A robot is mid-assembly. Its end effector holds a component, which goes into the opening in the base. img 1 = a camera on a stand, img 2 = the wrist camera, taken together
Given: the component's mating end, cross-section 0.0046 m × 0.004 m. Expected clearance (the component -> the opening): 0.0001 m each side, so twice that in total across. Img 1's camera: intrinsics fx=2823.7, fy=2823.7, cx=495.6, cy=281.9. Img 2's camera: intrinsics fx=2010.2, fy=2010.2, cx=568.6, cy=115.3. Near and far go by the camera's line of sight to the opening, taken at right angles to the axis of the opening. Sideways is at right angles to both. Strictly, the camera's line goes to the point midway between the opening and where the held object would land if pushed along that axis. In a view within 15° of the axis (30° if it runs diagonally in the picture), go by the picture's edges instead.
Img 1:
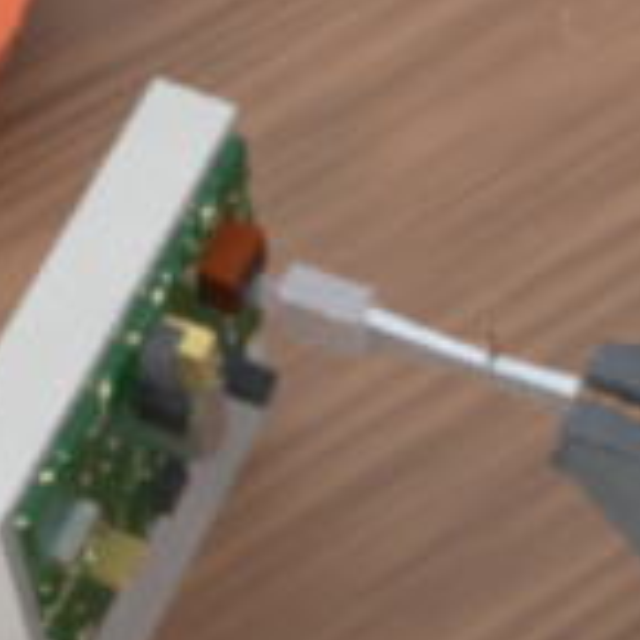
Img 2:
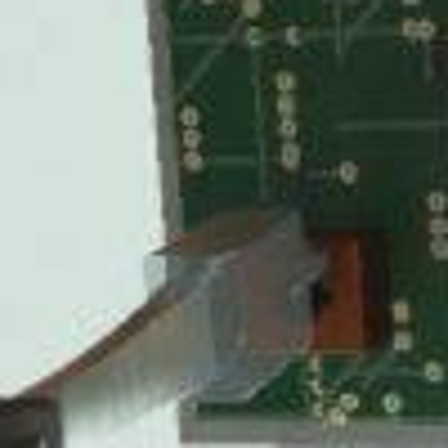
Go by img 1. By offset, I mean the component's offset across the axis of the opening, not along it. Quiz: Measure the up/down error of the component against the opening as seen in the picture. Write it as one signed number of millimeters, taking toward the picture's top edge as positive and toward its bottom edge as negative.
-1.4 mm
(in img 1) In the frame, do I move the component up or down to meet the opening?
up
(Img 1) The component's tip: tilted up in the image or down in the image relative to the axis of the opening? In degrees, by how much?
down, 1°
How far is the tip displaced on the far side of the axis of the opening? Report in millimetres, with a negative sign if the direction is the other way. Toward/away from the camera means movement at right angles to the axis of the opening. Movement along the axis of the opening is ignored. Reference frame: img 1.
2.5
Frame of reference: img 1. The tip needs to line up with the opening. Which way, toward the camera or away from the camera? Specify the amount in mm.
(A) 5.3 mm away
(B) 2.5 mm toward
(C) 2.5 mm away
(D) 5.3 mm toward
B
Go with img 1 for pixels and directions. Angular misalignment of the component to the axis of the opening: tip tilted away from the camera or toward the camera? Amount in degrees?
away, 6°
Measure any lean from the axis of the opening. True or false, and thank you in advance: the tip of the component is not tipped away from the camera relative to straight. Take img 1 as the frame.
False
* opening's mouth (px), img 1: [252, 273]
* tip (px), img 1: [255, 286]
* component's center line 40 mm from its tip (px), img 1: [535, 385]
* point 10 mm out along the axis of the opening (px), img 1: [323, 299]
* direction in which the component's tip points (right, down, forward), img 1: [-0.90, -0.31, 0.29]
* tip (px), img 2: [294, 259]
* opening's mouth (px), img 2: [298, 298]
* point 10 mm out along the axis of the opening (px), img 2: [233, 326]
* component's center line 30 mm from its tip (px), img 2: [90, 401]
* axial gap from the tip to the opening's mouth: 0.4 mm
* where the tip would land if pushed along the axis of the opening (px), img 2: [296, 258]
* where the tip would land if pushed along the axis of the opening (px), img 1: [253, 285]
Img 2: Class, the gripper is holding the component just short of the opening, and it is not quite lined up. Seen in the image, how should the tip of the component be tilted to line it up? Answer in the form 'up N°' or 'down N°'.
down 6°
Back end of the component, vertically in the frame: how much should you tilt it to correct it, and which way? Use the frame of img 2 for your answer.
6°, up
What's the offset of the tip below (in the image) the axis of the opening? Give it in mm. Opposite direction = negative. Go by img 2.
-2.6
